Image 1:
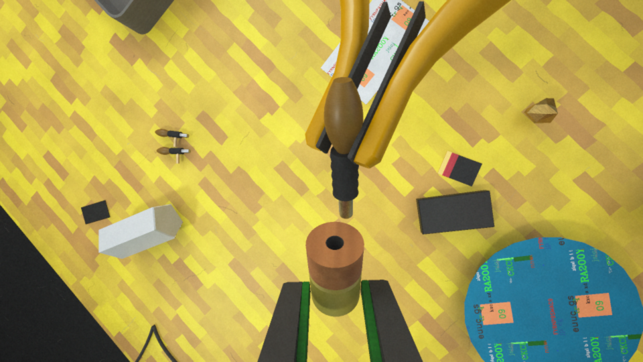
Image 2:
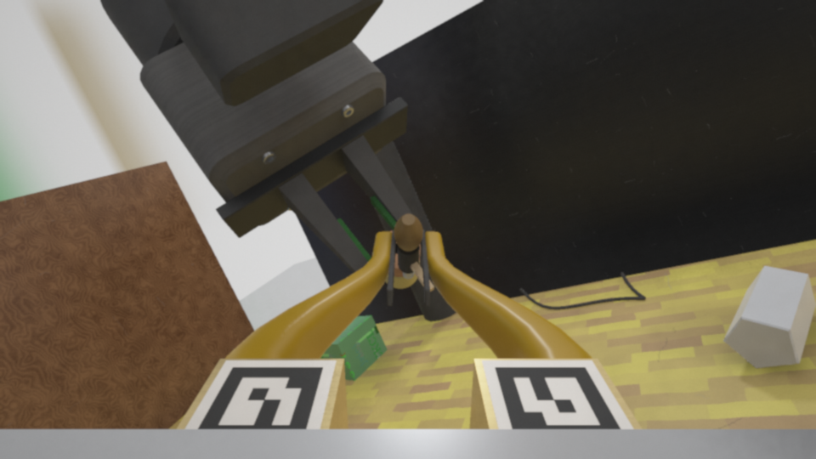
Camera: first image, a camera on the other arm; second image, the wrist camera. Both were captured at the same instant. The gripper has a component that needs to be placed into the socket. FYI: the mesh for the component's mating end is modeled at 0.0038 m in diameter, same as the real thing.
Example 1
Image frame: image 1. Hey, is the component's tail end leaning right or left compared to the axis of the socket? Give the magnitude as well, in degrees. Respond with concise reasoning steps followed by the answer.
Tip at [346, 213]
30 mm back along its center line: [343, 109]
If it were straight, that would be at [348, 106]
The difference has a component of 5.4 px left
At about 4.98 px/mm, that's 5.4 / 4.98 = 1.1 mm
Its tail end leans asin(1.1 / 30) = 2° that way, so its tip points right
Answer: left, 2 deg
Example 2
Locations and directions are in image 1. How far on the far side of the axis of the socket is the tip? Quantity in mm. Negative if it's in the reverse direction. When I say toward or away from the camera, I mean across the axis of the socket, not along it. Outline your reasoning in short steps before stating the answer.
Image 1: tip at [346, 213], socket at [334, 242]
Image 2: tip at [408, 274], socket at [399, 248]
Let g be the gap along the axis, d the offset away from image 1's camera, and s the offset to the right in image 1
s ≈ 2.9 mm
In image 1 it looks 7.6 mm out along the axis: 0.65 g + 0.76 d - 0.03 s = 7.6
In image 2 it looks -8.6 mm out along the axis: 0.39 g - 0.78 d - 0.49 s = -8.6
Solving: g = 0.7 mm, d = 9.5 mm
Answer: 9.5
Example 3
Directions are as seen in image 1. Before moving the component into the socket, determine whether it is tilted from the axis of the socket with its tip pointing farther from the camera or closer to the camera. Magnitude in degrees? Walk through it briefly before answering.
Tip at [346, 213]
30 mm back along its center line: [343, 109]
If it were straight, that would be at [348, 106]
The difference has a component of 3.0 px closer to the camera
At about 1.76 px/mm, that's 3.0 / 1.76 = 1.7 mm
Its tail end leans asin(1.7 / 30) = 3° that way, so its tip points farther from the camera
Answer: farther, 3 deg
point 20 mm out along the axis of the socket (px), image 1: [333, 175]
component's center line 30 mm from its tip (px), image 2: [408, 230]
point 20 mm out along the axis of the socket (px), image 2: [398, 222]
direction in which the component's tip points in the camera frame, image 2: [0.00, 0.49, 0.87]
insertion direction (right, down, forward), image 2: [0.00, 0.43, 0.90]
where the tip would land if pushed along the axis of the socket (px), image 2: [408, 274]
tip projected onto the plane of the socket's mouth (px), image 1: [346, 215]
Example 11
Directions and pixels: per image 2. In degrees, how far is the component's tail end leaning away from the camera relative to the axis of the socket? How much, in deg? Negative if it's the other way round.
4
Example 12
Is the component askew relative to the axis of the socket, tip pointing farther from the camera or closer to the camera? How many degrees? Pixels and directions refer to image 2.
closer, 4 deg
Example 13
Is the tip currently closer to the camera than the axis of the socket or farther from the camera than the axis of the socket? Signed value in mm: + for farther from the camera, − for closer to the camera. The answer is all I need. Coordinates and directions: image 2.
-9.5
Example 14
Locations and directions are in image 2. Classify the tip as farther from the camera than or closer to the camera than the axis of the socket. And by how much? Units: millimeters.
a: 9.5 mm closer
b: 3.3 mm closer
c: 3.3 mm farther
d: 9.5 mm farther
a
